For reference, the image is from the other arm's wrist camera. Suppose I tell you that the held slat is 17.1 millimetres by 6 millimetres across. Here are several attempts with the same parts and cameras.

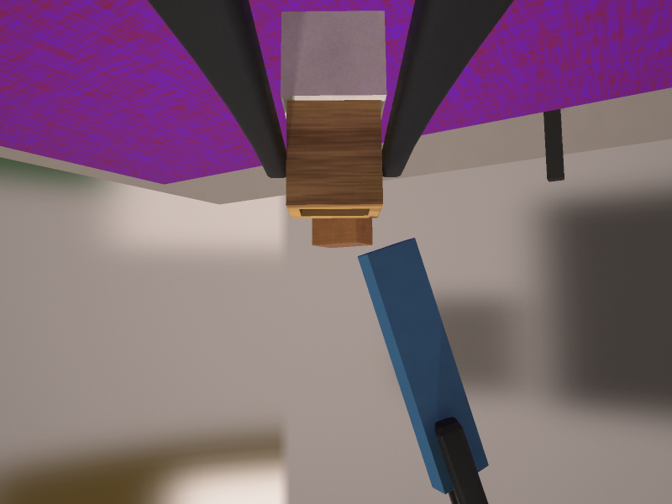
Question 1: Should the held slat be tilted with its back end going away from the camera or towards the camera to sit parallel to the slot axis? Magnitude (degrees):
towards, 10°

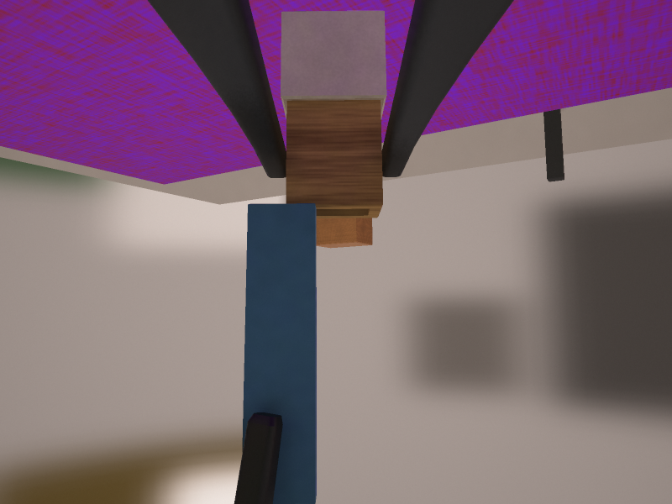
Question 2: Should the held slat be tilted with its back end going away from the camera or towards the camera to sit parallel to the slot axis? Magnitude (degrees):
0°

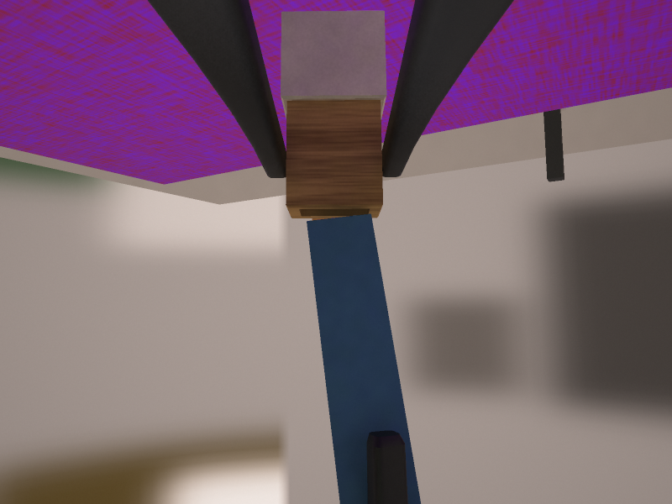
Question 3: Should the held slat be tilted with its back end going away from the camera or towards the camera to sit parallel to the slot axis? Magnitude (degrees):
away, 11°

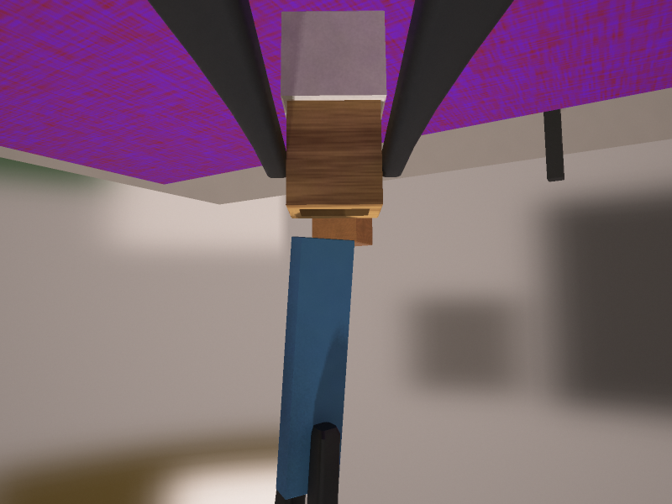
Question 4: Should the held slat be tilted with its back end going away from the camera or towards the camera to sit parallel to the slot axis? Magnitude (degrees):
towards, 10°

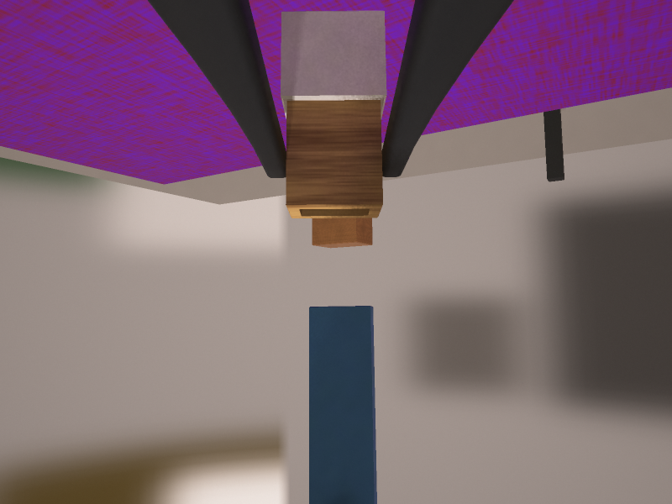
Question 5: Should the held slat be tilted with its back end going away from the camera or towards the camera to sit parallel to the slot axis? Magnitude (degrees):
0°

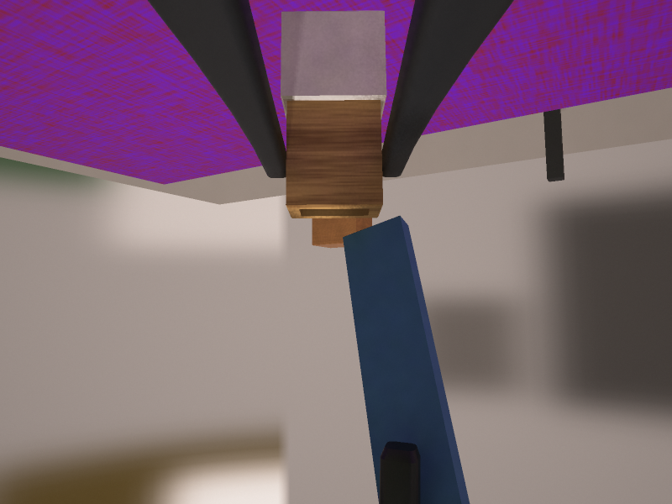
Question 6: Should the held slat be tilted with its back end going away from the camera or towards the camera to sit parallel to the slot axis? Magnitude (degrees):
away, 20°

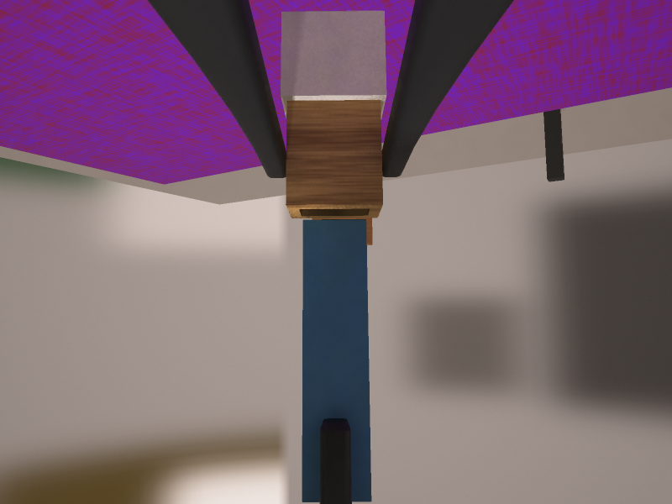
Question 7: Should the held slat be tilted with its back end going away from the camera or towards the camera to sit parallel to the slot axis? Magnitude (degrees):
0°

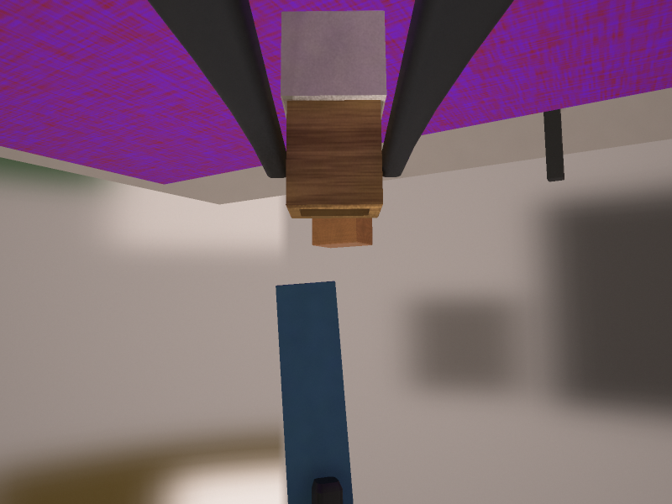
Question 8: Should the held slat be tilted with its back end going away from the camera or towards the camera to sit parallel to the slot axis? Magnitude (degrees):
away, 2°
